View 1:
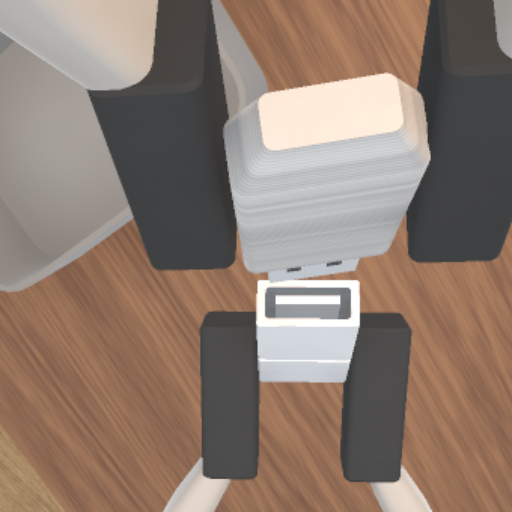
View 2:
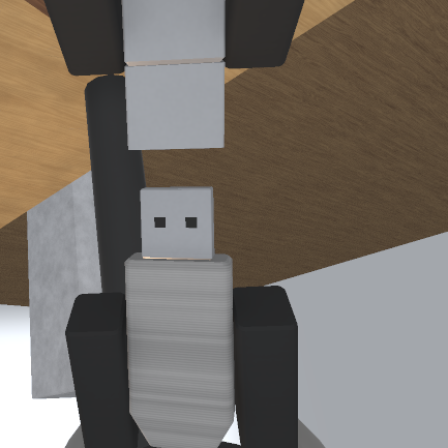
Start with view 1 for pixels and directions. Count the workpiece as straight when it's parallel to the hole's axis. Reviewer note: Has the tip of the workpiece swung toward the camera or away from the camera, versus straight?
The tip has swung 13.4° away from the camera.

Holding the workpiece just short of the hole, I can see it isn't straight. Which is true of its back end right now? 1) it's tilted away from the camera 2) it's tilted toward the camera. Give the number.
2

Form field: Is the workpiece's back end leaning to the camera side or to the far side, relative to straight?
The back end leans 13.4° to the camera side.

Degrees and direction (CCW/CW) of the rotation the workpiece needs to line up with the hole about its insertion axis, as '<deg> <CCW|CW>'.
8.7 CW

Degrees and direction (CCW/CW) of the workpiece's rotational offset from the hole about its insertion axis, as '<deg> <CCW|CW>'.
8.7 CCW

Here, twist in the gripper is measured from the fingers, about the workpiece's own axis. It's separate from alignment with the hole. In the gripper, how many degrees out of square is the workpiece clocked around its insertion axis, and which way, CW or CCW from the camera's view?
7.7° CCW

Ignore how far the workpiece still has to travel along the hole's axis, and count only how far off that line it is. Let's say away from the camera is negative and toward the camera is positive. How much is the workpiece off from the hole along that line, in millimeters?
-2.3 mm

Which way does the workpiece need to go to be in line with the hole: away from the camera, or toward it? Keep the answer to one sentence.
It needs to go toward the camera.

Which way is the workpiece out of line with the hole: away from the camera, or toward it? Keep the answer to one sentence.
It is out of line away from the camera.
